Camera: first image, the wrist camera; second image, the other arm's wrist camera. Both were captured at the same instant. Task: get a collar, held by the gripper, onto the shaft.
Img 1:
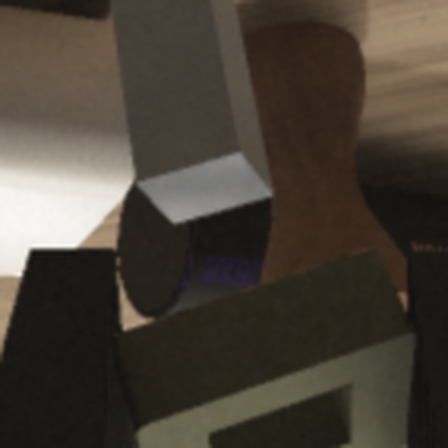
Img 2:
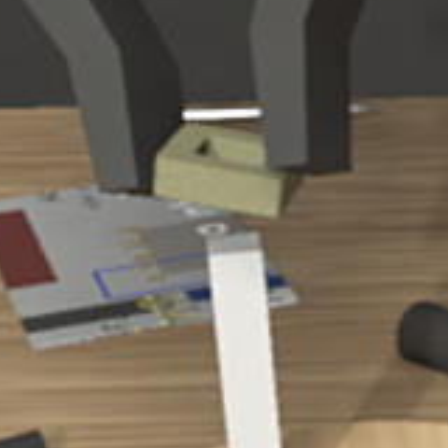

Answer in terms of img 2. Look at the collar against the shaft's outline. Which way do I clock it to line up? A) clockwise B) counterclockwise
B
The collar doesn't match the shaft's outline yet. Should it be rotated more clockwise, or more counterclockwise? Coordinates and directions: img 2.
It should be rotated more counterclockwise.
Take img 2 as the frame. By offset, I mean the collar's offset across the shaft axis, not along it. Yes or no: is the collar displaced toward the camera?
Yes
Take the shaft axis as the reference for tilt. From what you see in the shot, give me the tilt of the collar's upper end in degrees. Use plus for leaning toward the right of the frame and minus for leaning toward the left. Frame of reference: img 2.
11°
